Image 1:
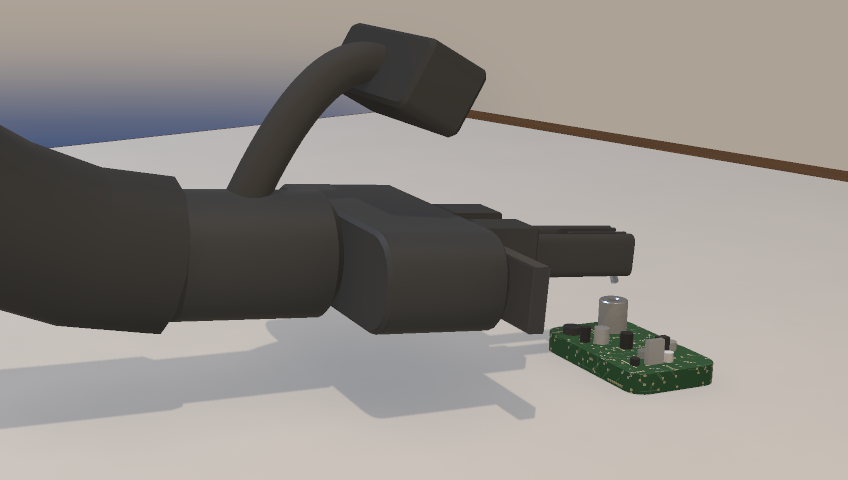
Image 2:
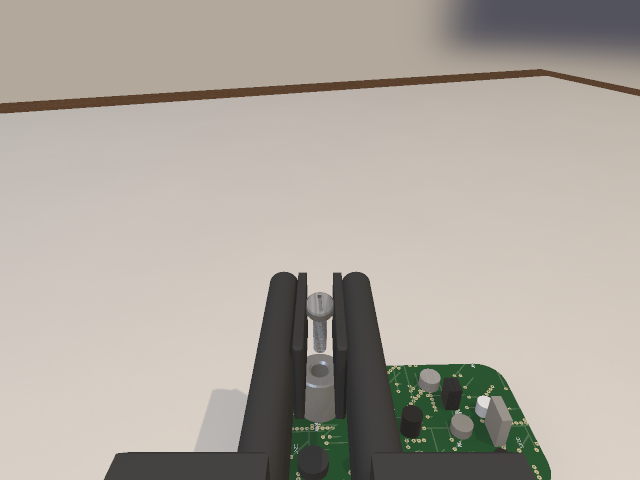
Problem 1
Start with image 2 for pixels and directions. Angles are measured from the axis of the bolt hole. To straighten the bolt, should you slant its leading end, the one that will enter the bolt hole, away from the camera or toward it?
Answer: toward

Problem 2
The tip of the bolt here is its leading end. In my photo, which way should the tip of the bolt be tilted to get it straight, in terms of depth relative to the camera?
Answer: Toward the camera

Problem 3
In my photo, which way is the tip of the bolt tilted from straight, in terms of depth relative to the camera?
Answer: Away from the camera
